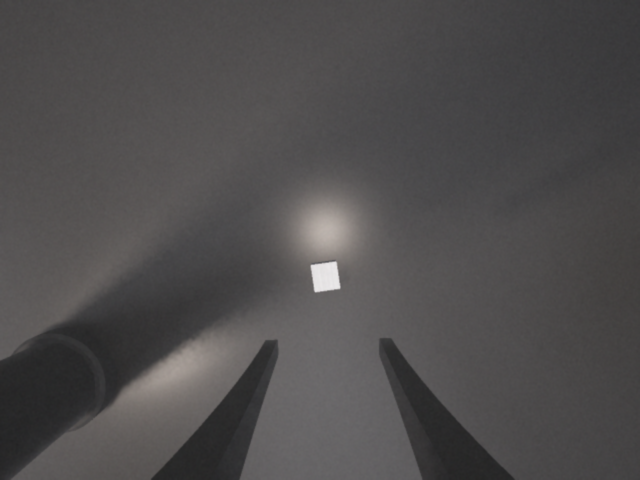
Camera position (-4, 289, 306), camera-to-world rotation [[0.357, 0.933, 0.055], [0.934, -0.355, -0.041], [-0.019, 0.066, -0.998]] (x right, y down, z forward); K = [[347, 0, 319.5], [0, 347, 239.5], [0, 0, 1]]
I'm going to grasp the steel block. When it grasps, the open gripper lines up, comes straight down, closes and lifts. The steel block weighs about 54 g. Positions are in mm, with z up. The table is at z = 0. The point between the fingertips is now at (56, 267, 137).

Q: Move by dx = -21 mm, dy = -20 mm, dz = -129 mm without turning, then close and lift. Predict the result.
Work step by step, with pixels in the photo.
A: Open fingertips: (268, 277) and (326, 276)
Their height above the table: 9 mm
Way in: a finger hits the steel block at (331, 273).
Answer: A finger hits the steel block on the way in.

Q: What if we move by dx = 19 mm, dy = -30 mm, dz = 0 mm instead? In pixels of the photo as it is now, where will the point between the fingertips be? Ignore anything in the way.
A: (285, 401)

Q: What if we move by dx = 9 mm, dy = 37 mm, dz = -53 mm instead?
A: (386, 308)
